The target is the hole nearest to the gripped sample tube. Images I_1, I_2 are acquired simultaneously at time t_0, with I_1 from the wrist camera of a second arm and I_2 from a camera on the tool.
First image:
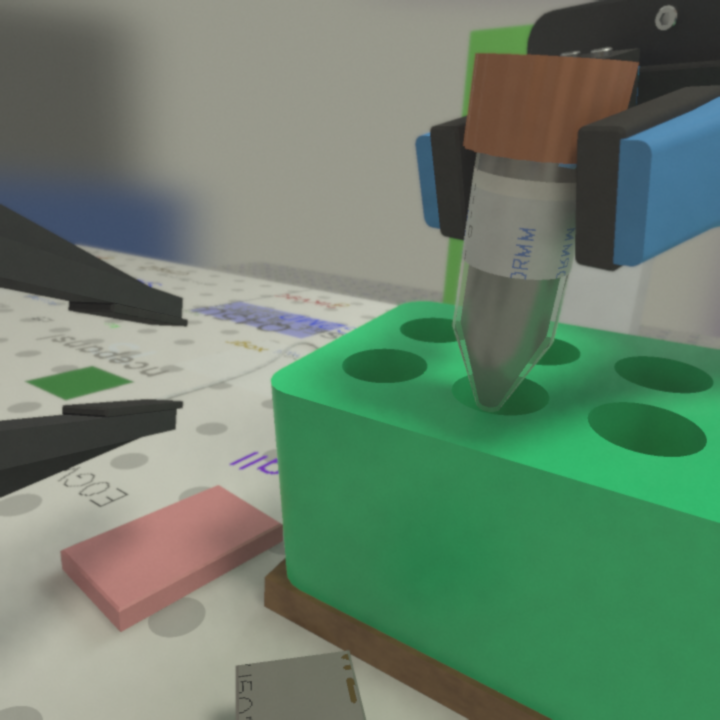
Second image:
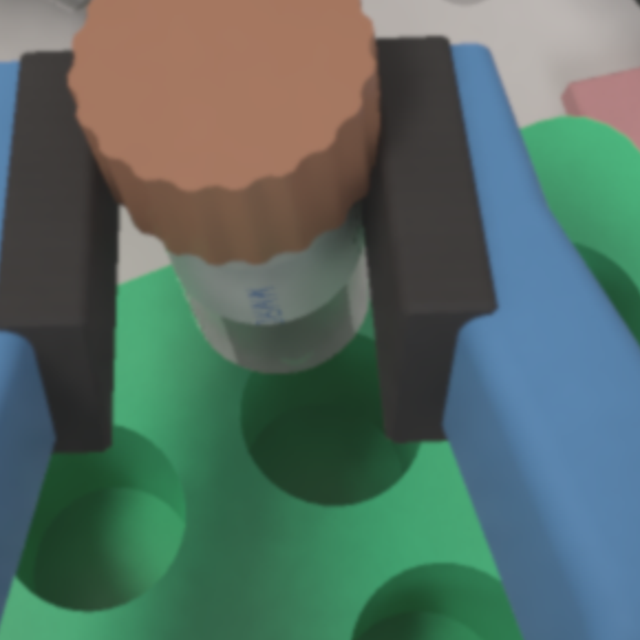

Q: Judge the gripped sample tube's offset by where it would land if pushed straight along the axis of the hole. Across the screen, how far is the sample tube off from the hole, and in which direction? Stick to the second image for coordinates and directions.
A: 4.7 mm to the left
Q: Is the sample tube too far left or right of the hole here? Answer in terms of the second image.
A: left
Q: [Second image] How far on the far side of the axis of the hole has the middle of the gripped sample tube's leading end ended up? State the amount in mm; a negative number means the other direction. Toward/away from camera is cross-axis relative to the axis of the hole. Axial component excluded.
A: 7.2
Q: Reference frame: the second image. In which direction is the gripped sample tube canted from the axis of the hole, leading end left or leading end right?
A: Right
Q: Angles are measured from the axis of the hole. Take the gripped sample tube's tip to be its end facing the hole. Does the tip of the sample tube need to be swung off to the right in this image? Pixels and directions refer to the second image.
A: No.
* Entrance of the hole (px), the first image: [499, 392]
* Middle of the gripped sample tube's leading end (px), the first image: [488, 405]
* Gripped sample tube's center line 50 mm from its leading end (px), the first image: [540, 132]
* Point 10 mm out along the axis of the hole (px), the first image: [504, 348]
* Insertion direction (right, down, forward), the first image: [0.01, 0.92, 0.40]
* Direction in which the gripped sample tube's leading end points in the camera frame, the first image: [-0.06, 0.88, 0.48]
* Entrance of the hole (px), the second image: [331, 414]
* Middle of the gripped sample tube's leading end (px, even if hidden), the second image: [294, 345]
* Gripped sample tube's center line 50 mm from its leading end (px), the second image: [237, 121]
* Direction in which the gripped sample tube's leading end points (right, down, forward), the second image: [0.15, 0.48, 0.87]
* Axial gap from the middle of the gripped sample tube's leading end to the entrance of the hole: 0.9 mm
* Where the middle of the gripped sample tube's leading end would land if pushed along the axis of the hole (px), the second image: [294, 348]
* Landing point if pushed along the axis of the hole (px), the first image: [487, 409]
